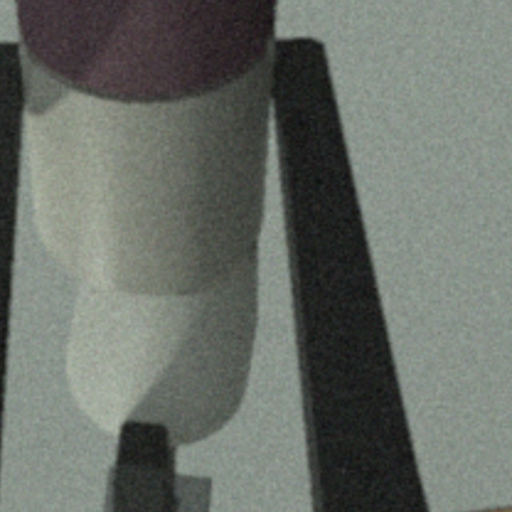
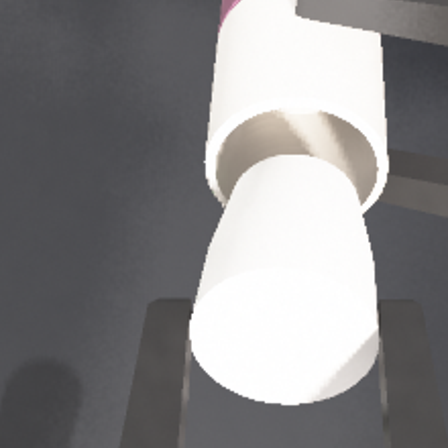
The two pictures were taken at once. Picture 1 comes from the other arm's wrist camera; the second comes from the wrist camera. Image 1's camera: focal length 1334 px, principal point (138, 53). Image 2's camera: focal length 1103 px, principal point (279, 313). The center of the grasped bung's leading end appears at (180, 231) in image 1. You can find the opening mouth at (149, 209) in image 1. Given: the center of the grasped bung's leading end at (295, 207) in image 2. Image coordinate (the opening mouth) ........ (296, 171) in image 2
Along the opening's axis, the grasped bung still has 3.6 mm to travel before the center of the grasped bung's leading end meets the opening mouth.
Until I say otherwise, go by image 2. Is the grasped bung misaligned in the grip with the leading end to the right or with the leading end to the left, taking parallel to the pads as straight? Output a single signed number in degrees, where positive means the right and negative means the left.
3
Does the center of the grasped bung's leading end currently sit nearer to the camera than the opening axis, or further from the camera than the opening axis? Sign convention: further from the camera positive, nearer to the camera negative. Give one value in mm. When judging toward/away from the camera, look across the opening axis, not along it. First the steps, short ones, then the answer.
Image 2: leading end at (295, 207), opening at (296, 171)
Image 1: leading end at (180, 231), opening at (149, 209)
Let g be the gap along the axis, d the offset away from image 2's camera, and s the offset to the right in image 2
s ≈ 0.0 mm
In image 2 it looks 5.1 mm out along the axis: 0.67 g + 0.74 d = 5.1
In image 1 it looks 3.6 mm across the axis (right is positive): 0.99 d - 0.1 s = 3.6
Solving: g = 3.6 mm, d = 3.6 mm
Final answer: 3.6
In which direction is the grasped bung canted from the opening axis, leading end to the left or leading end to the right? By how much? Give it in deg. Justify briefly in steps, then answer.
Leading end at (295, 207)
20 mm back along its center line: (287, 300)
If it were straight, that would be at (292, 312)
The difference has a component of 5.4 px to the left
At about 7.55 px/mm, that's 5.4 / 7.55 = 0.7 mm
Its back end leans asin(0.7 / 20) = 2° that way, so its leading end points to the right
Final answer: 2° right
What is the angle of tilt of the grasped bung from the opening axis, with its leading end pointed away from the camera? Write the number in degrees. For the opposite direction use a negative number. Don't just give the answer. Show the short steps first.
Leading end at (295, 207)
20 mm back along its center line: (287, 300)
If it were straight, that would be at (292, 312)
The difference has a component of 10.8 px nearer to the camera
At about 4.94 px/mm, that's 10.8 / 4.94 = 2.2 mm
Its back end leans asin(2.2 / 20) = 6° that way, so its leading end points further from the camera
Final answer: 6
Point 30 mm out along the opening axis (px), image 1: (152, 367)
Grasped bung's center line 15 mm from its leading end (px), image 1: (167, 308)
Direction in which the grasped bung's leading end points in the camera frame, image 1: [0.09, -0.73, -0.68]
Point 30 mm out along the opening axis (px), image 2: (292, 332)
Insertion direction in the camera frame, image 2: [0.03, -0.76, 0.65]
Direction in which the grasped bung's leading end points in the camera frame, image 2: [0.06, -0.68, 0.73]
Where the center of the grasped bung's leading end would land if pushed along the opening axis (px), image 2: (295, 189)
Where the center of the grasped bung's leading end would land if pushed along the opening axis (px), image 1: (180, 210)
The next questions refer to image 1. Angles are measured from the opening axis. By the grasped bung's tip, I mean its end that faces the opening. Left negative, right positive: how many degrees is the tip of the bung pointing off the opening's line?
6°
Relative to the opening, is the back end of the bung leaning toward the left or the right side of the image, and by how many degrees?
Toward the left side, 6 degrees
